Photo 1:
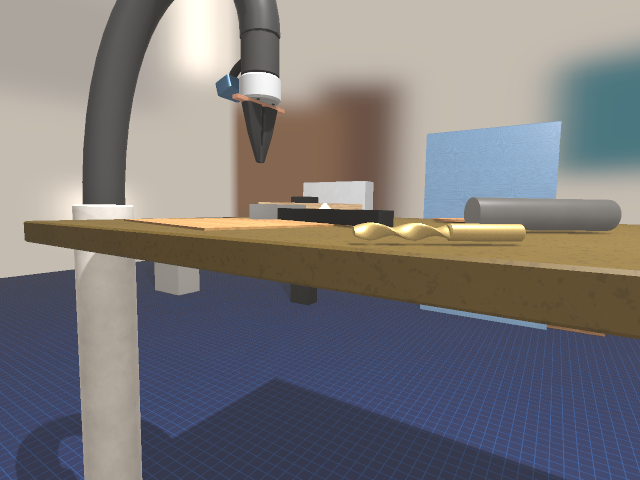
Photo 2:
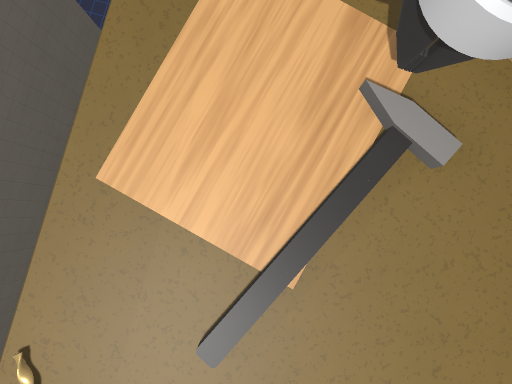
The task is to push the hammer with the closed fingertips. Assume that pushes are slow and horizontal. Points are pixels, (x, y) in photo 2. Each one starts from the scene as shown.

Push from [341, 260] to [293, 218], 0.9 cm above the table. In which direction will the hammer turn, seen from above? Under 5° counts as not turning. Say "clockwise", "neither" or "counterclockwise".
clockwise

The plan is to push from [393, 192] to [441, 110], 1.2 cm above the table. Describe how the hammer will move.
It slides, and turns counterclockwise by about 30° (seen from above).

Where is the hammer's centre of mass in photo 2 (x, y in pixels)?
[396, 145]

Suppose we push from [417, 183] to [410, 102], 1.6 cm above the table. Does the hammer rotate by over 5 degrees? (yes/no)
yes

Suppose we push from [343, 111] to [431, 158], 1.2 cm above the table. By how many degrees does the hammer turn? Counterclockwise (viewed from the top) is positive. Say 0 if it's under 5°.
-13

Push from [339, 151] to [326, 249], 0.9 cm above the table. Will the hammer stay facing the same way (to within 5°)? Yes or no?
No

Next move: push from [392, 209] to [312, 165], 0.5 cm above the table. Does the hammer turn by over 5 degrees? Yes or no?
Yes

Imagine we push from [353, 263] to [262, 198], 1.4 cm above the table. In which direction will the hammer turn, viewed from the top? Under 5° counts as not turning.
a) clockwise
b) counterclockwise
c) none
a

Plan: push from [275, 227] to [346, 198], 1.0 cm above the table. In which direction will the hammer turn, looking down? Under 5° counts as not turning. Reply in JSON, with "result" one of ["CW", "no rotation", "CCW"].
{"result": "CCW"}
